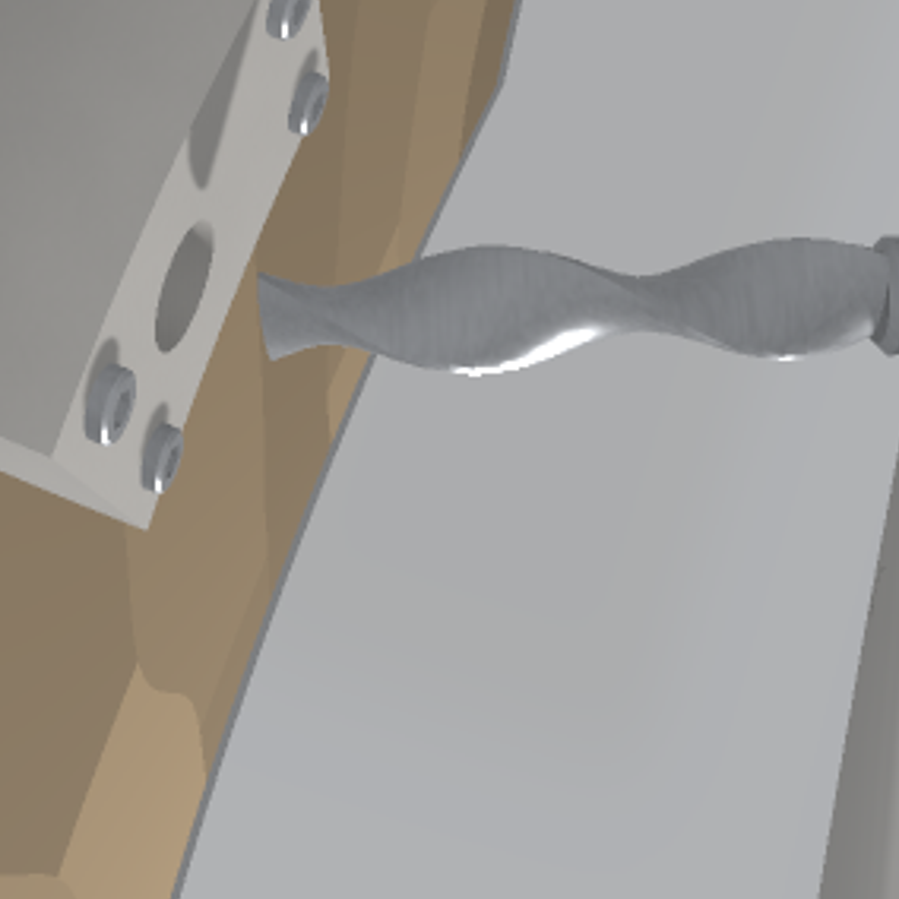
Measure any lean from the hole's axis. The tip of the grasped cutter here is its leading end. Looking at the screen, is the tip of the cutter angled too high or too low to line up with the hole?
Too low
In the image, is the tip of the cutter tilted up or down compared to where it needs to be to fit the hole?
down
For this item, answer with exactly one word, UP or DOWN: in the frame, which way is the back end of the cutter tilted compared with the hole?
UP
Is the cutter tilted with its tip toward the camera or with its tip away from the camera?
It's tilted 5° with its tip toward the camera.
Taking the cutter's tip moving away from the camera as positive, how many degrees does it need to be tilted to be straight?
5°
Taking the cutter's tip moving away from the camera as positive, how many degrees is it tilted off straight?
-5°
